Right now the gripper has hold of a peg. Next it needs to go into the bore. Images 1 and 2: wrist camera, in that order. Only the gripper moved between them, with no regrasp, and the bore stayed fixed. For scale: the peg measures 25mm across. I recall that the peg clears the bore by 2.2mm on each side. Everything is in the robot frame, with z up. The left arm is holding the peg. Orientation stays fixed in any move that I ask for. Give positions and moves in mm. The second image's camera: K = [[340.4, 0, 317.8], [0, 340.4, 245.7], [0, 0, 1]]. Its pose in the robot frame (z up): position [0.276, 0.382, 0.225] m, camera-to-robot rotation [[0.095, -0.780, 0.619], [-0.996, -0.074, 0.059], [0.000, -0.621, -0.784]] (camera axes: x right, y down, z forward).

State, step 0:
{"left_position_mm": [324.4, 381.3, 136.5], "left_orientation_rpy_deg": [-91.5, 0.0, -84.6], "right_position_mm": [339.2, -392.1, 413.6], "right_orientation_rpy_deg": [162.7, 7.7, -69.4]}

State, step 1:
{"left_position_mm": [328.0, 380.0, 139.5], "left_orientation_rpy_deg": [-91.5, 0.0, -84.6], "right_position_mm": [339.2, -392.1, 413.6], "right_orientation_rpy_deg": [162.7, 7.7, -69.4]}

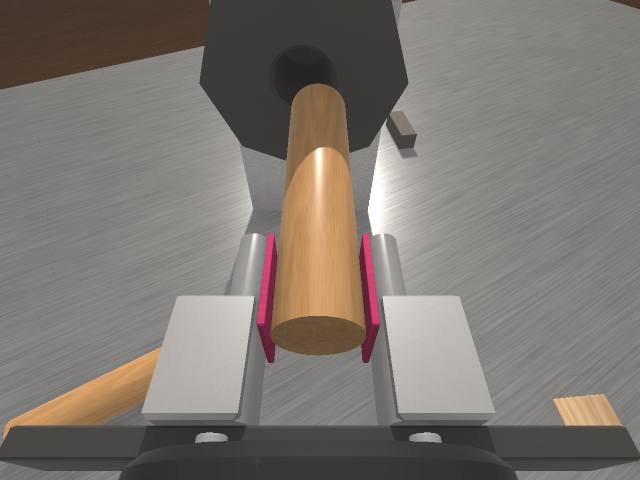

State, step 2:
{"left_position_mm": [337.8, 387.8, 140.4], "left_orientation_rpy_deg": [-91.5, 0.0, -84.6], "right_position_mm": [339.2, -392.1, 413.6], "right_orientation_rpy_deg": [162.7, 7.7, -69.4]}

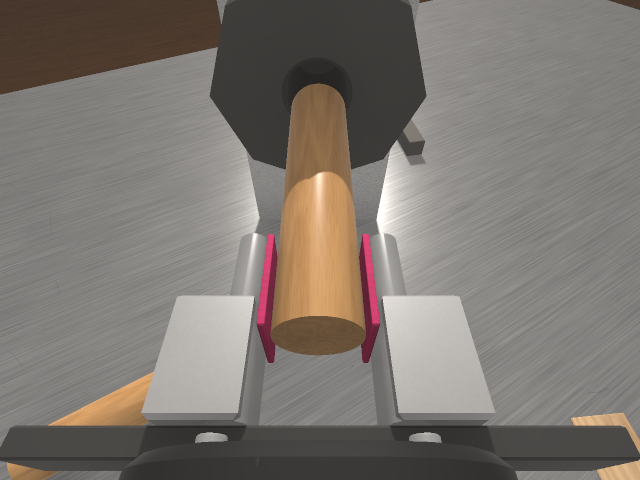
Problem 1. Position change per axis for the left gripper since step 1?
[9.8, 7.8, 0.9]
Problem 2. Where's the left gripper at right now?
[337.8, 387.8, 140.4]
